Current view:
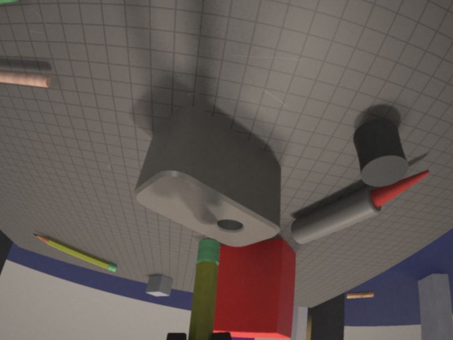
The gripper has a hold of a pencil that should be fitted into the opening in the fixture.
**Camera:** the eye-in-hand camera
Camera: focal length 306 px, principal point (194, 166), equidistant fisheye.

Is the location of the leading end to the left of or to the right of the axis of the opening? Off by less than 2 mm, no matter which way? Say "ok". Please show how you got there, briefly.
Leading end at (209, 241), opening at (229, 226)
Gap along the axis ≈ 9.4 mm
Pushed straight in, it lands at (212, 224)
Its miss has a component of 17.4 px to the left
Scale that way ≈ 2.04 px/mm
Offset = 17.4 / 2.04 = 8.5 mm
So: Left
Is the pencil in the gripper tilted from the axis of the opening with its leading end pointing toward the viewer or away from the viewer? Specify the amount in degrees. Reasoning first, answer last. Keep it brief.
If it were straight, the pencil would be seen about 68° from end-on
It's seen about 64° from end-on
Its back end leans 68 - 64 = 4° toward the viewer, so its leading end points away from the viewer
So: 4 degrees away
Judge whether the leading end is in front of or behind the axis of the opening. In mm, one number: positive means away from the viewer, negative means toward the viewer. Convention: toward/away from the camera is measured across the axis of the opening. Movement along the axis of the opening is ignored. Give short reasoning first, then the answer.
Leading end at (209, 241), opening at (229, 226)
Gap along the axis ≈ 9.4 mm
Pushed straight in, it lands at (212, 224)
Its miss has a component of 0.5 px away from the viewer
Scale that way ≈ 0.88 px/mm
Offset = 0.5 / 0.88 = 0.6 mm
So: 0.6
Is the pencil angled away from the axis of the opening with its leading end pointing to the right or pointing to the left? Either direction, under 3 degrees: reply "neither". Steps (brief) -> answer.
Leading end at (209, 241)
30 mm back along its center line: (204, 302)
If it were straight, that would be at (199, 302)
The difference has a component of 4.7 px to the right
At about 2.3 px/mm, that's 4.7 / 2.3 = 2.0 mm
Its back end leans asin(2.0 / 30) = 4° that way, so its leading end points to the left
So: Left
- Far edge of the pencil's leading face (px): (209, 245)
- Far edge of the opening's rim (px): (228, 231)
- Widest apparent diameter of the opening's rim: 26 px
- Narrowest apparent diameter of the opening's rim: 11 px
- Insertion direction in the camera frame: [0.17, -0.80, 0.58]
